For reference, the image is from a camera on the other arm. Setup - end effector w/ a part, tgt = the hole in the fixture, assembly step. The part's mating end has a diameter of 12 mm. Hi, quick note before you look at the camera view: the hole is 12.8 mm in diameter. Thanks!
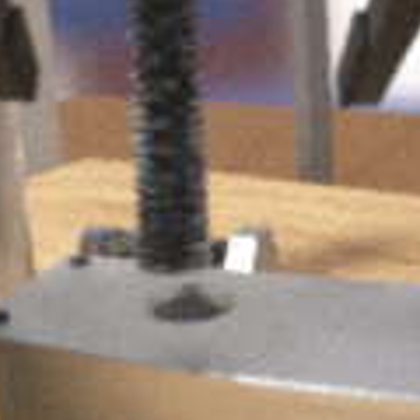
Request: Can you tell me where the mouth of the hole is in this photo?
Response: (189, 302)
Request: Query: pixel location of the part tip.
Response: (174, 266)
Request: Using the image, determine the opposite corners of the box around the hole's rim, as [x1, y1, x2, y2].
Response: [151, 287, 226, 318]
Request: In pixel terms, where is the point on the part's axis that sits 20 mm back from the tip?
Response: (169, 137)
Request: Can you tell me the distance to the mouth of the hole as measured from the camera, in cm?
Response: 13.4 cm
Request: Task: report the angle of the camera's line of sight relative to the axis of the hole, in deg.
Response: 66°
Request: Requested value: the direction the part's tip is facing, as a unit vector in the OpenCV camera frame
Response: [0.04, 1.00, 0.09]
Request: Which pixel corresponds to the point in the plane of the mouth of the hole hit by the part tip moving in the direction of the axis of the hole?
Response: (179, 326)
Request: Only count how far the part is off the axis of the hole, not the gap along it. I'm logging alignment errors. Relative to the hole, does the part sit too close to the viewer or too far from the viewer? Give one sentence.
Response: It sits too close to the viewer.
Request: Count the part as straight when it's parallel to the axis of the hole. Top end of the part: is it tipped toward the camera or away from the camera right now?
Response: away
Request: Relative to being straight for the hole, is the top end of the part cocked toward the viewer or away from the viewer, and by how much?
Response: Away from the viewer, 7°
